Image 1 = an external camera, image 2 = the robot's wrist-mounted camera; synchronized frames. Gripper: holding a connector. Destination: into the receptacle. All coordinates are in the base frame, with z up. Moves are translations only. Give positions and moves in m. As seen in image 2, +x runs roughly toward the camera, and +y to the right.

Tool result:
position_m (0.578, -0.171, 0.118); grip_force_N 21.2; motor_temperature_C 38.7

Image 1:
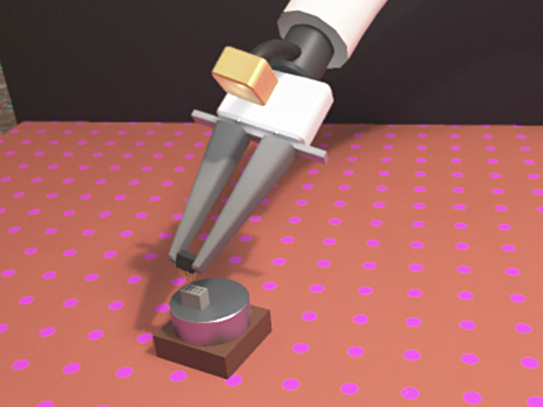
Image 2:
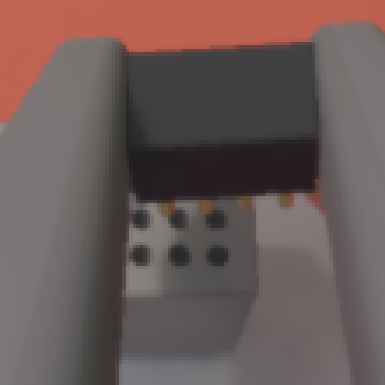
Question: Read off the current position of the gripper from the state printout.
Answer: (0.578, -0.171, 0.118)
